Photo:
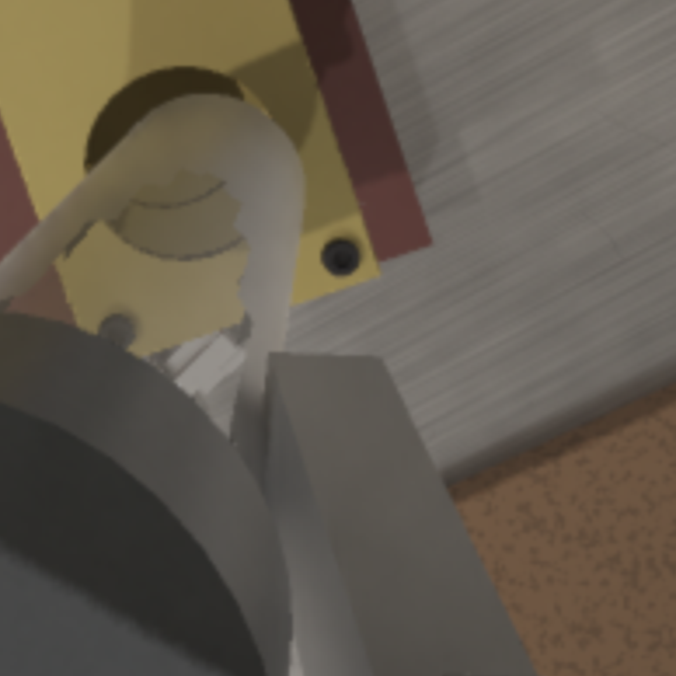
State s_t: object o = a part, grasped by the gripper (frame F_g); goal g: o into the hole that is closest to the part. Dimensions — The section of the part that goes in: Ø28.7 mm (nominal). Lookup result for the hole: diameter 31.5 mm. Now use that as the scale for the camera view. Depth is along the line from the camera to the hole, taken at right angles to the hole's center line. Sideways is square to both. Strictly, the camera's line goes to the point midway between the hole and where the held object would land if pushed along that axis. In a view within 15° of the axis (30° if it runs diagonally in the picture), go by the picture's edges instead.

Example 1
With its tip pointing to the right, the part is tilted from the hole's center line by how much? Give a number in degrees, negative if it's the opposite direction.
12
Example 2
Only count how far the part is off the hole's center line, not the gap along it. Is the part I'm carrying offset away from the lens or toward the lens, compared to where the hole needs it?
It's offset away from the lens.
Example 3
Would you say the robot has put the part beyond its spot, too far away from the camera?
Yes
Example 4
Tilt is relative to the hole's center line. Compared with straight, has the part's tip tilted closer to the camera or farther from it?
Farther from the camera.
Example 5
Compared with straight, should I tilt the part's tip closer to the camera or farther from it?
Closer to the camera.
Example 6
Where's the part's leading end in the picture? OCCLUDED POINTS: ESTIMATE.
(209, 185)
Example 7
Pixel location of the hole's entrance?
(183, 164)
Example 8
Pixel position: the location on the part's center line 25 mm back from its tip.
(187, 229)
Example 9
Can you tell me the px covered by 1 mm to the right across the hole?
6.3
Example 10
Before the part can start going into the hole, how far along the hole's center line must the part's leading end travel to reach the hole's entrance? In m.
0.006 m
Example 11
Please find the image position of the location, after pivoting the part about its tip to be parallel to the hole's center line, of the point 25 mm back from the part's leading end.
(237, 236)
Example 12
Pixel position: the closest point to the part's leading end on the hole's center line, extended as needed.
(188, 174)
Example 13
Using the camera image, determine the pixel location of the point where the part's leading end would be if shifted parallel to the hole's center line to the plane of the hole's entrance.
(204, 175)
